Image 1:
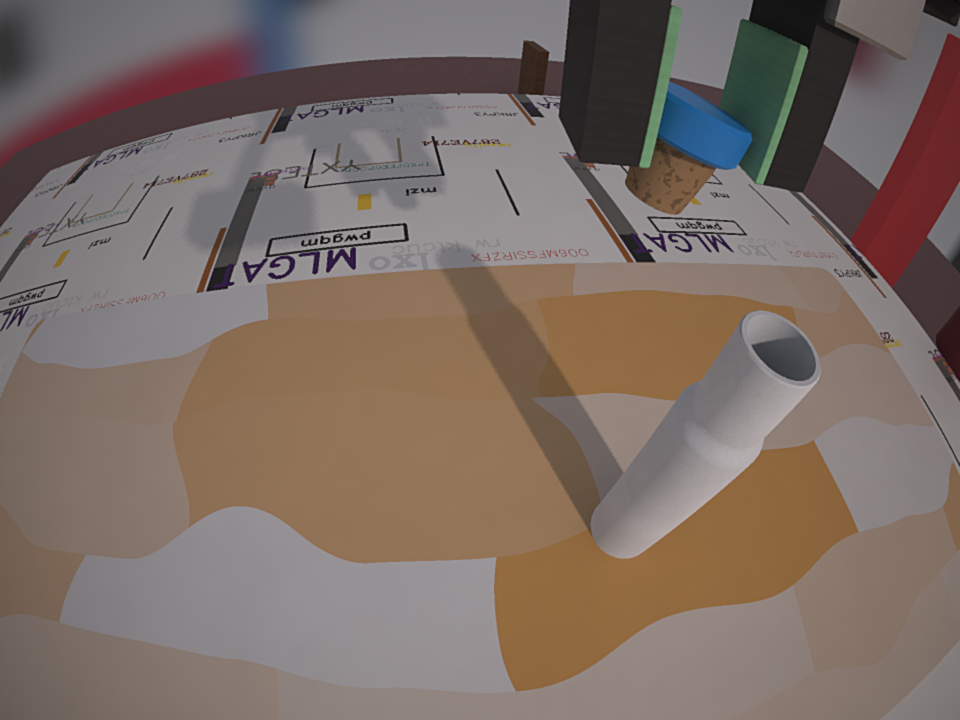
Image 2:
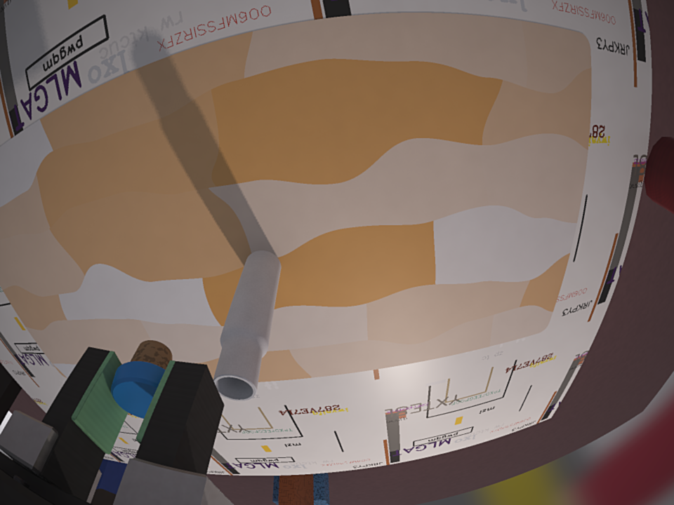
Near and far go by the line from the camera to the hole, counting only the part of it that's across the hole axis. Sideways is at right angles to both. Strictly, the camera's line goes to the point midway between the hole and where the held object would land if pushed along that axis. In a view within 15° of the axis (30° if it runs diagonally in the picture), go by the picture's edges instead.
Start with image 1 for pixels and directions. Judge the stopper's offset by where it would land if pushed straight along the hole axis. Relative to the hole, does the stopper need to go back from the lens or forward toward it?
Forward toward the lens, 11.1 mm.

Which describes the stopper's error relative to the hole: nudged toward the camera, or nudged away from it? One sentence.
It's nudged away from the camera.

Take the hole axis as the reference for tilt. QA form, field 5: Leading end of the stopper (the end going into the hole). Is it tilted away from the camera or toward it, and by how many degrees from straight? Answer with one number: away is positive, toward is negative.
-7°

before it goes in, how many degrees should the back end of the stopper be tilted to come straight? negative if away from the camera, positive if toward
+7°

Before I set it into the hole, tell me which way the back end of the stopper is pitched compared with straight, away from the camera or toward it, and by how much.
Away from the camera by 7°

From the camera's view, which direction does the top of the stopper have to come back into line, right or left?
Left

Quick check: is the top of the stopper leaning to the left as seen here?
No.

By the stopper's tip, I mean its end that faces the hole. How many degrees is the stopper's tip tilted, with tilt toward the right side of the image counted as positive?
-8°

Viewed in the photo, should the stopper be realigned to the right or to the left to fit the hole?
Right
